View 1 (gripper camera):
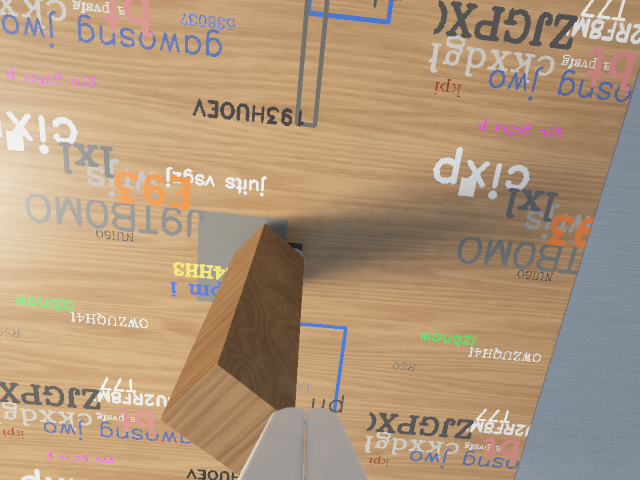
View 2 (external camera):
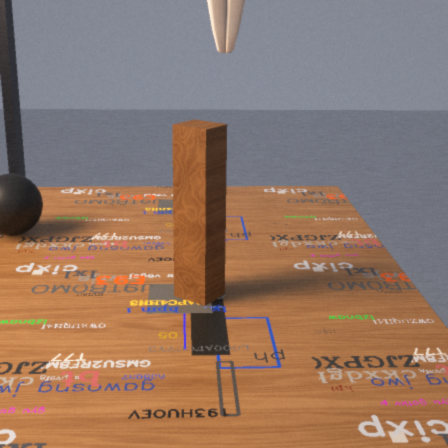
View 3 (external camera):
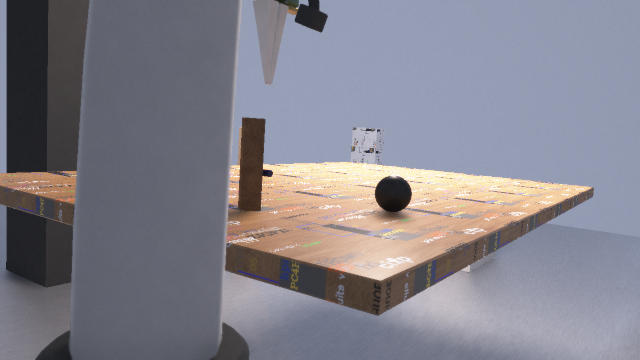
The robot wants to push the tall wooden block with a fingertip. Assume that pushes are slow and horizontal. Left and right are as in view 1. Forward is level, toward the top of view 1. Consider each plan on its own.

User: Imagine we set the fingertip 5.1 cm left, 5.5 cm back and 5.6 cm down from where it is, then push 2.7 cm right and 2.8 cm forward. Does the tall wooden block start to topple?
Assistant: Yes.

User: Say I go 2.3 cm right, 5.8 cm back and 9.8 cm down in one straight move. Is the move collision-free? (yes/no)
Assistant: yes

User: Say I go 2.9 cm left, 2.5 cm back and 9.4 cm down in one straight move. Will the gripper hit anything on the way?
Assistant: Yes.

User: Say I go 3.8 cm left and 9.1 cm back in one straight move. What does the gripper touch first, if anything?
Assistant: Nothing

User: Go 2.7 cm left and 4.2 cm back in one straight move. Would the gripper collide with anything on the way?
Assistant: No.
